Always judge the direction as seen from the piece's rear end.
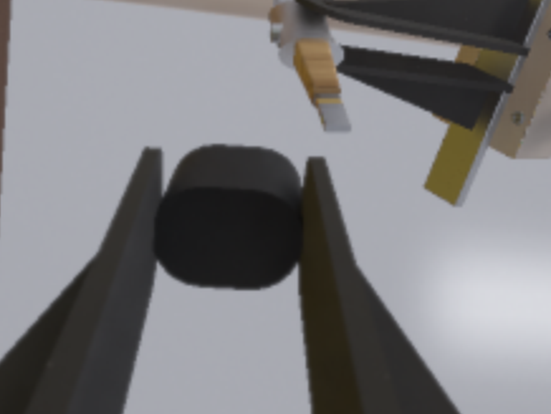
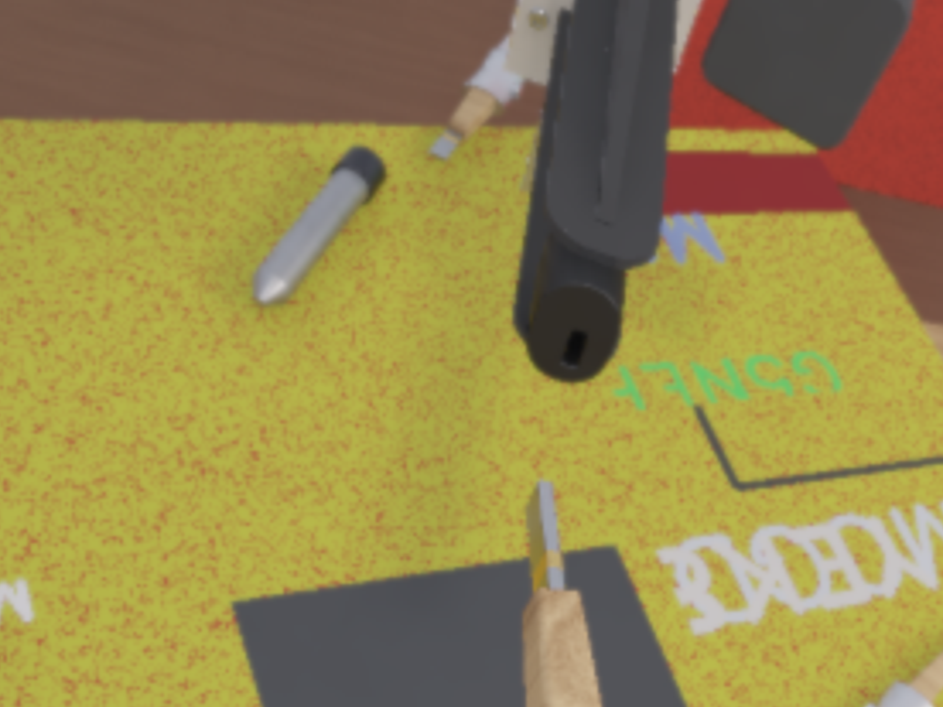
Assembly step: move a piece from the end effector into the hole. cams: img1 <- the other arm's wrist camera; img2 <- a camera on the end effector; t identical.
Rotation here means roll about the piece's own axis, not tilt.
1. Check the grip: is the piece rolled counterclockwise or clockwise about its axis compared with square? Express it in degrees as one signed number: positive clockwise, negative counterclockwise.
18
